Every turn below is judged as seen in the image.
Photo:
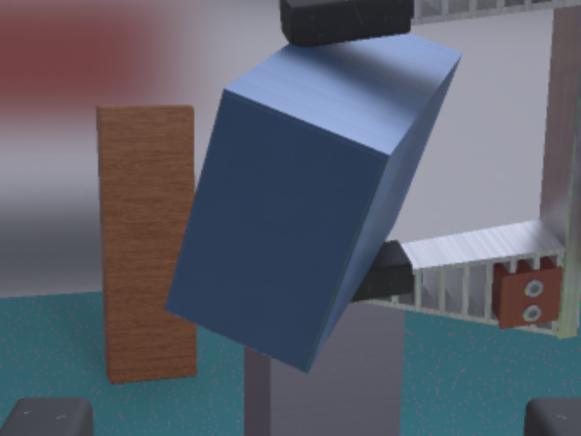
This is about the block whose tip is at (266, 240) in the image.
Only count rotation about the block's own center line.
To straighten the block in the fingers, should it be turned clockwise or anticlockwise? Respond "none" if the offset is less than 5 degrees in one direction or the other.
Anticlockwise

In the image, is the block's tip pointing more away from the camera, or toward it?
Toward
